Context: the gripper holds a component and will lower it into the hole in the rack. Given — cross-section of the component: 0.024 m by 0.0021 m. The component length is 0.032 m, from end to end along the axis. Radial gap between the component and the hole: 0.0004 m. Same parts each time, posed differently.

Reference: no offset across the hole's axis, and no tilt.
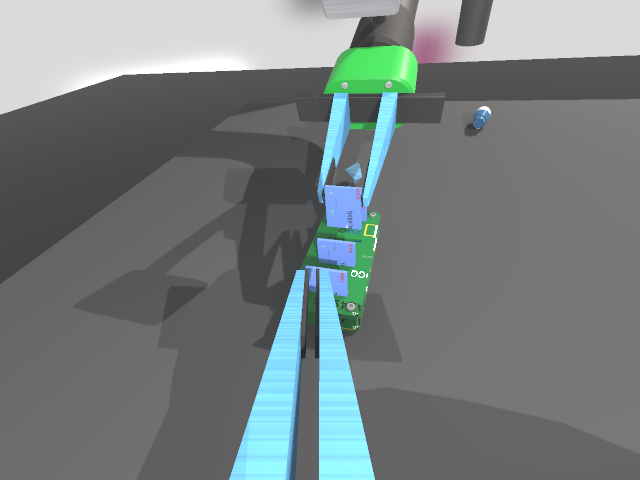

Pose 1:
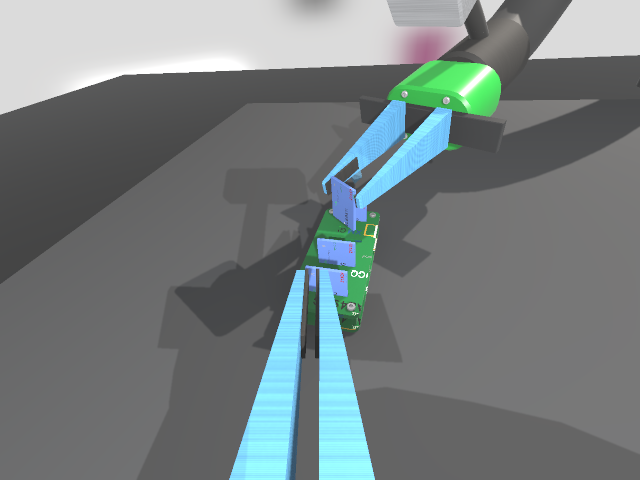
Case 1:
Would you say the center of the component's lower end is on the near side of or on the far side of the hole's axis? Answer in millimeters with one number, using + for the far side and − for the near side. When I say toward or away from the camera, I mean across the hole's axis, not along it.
5.7
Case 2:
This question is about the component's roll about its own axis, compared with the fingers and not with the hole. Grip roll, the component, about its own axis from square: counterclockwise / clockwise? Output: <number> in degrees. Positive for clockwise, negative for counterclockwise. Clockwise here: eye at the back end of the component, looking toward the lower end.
13
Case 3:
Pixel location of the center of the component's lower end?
(344, 222)
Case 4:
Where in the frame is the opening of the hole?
(344, 239)

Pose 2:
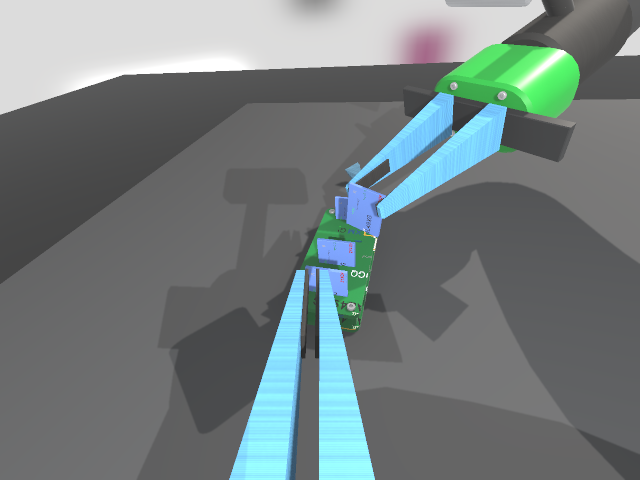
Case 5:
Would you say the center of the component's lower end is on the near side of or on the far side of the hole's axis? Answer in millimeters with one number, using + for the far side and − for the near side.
-7.4
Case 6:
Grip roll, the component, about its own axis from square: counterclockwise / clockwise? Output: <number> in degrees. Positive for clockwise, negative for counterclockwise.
-18
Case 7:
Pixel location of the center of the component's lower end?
(362, 229)
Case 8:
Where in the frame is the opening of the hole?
(344, 239)

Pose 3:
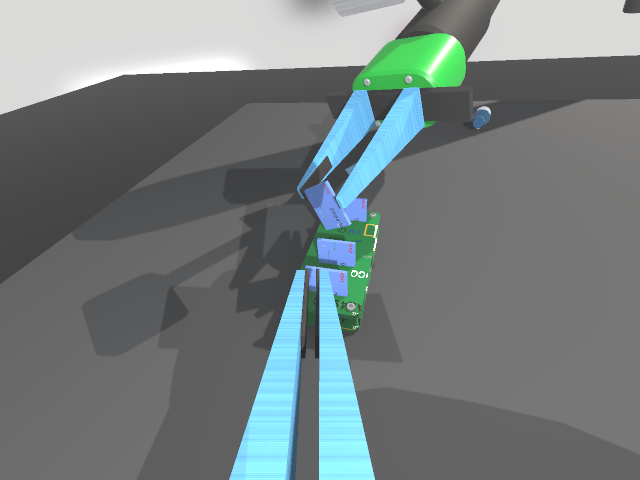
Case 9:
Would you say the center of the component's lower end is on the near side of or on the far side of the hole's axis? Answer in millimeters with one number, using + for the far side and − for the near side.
-5.1
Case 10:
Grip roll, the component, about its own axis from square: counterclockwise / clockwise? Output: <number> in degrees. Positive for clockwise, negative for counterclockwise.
0
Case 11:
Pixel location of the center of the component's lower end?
(338, 227)
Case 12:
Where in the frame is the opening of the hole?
(344, 239)

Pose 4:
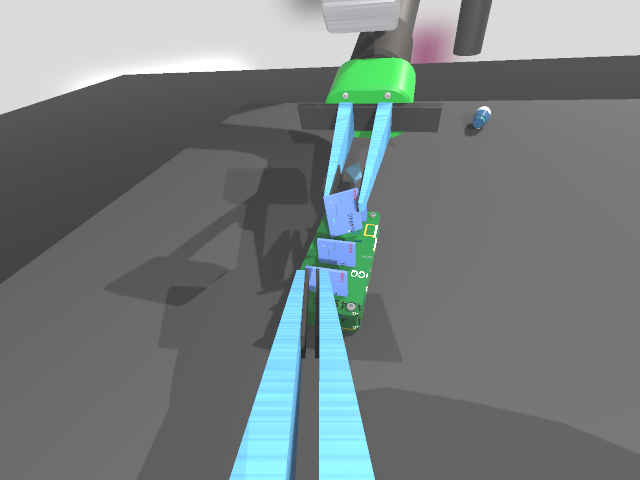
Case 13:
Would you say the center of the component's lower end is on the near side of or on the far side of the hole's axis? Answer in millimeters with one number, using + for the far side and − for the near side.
2.9
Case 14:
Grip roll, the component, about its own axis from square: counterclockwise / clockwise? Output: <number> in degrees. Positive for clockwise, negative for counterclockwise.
-30
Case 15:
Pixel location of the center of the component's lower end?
(346, 232)
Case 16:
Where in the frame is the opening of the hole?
(344, 239)

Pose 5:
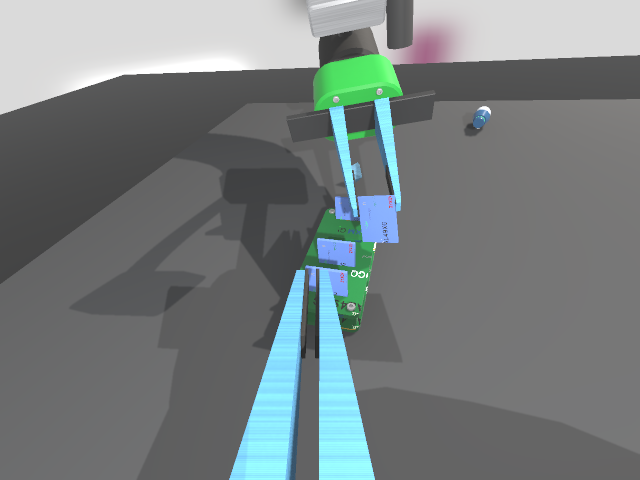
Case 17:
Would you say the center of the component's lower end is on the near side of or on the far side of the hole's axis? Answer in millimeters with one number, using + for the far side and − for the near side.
-9.8
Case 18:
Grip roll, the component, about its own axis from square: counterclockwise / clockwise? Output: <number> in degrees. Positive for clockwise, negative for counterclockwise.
23
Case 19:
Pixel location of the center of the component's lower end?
(380, 241)
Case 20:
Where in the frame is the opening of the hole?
(344, 239)
